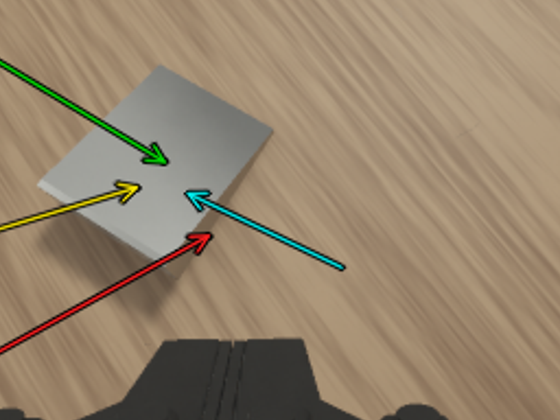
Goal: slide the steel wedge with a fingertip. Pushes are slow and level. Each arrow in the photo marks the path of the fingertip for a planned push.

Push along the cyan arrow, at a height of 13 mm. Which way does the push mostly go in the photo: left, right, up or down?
left

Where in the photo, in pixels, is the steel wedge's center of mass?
[151, 180]

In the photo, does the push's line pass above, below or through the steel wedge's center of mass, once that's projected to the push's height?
Through it

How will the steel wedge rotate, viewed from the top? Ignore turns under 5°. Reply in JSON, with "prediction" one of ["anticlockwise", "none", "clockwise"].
{"prediction": "none"}
